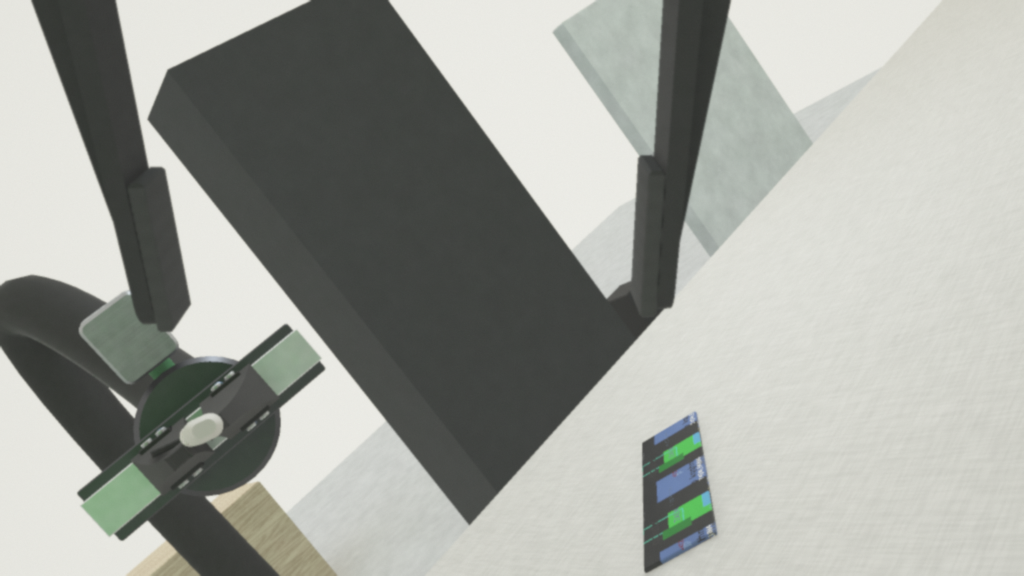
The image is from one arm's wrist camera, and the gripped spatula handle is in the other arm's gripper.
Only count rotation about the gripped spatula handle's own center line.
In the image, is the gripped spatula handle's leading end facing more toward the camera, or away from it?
Toward
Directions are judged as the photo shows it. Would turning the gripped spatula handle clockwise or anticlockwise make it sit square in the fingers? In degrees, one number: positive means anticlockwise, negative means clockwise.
+16
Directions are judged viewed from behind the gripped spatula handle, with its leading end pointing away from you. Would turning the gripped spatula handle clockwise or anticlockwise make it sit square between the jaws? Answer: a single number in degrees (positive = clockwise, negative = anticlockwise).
+16
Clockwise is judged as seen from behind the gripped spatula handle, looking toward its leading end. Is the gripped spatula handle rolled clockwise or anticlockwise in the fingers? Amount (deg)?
16 degrees anticlockwise
